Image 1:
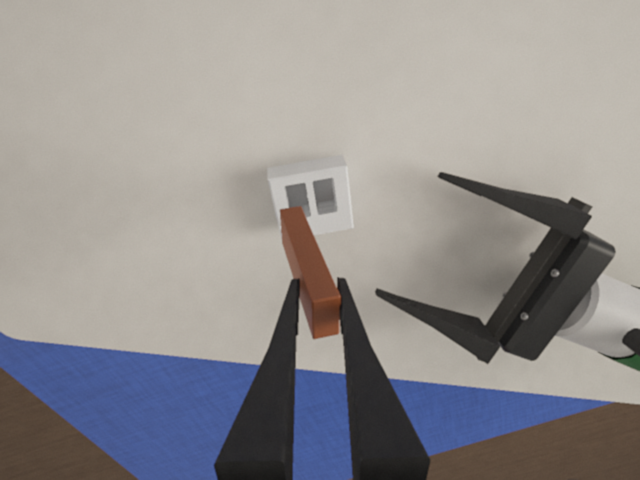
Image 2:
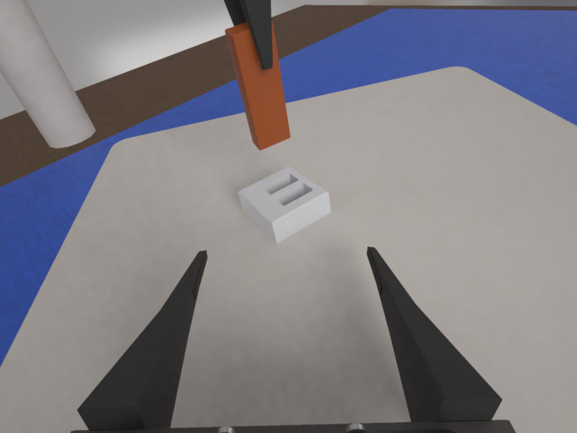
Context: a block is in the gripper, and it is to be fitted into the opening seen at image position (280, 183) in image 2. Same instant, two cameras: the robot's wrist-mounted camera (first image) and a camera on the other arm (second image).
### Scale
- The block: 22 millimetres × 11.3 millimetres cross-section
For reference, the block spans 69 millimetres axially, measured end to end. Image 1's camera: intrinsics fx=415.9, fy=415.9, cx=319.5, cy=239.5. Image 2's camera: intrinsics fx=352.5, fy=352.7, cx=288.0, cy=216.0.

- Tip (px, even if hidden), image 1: [291, 224]
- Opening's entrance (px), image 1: [298, 201]
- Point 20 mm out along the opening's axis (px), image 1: [300, 219]
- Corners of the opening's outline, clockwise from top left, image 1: [284, 186], [305, 182], [311, 216], [291, 220]
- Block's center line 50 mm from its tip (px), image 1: [314, 288]
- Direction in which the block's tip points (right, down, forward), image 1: [-0.26, -0.57, 0.78]
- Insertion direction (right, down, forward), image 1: [-0.12, -0.55, 0.82]
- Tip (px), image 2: [271, 140]
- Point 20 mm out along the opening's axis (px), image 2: [274, 157]
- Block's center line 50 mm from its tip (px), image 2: [256, 62]
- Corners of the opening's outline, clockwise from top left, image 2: [261, 187], [289, 172], [299, 179], [270, 194]
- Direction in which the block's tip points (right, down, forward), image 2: [0.13, 0.66, 0.74]
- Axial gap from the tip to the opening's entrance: 29.0 mm
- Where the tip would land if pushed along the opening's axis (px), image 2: [279, 178]
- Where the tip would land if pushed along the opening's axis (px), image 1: [288, 198]
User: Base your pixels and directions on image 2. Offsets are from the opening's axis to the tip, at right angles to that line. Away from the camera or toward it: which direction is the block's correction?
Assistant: Toward the camera.
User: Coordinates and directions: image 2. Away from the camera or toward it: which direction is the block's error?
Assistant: Away from the camera.
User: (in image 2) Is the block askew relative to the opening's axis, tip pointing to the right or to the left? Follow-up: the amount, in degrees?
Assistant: Left, 0.4 degrees
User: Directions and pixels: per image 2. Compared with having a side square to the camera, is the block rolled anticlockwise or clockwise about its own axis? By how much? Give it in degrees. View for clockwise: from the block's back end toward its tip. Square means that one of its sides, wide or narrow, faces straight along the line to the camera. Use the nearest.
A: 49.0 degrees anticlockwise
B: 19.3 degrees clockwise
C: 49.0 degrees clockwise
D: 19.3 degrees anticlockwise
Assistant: D
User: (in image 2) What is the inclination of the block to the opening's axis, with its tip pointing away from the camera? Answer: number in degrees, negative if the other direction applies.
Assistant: 8.2
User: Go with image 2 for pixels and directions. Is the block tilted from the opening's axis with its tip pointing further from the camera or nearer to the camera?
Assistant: Further
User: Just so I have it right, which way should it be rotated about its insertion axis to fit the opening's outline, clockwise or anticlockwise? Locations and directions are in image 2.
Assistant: Anticlockwise
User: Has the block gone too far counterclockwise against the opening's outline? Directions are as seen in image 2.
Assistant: No
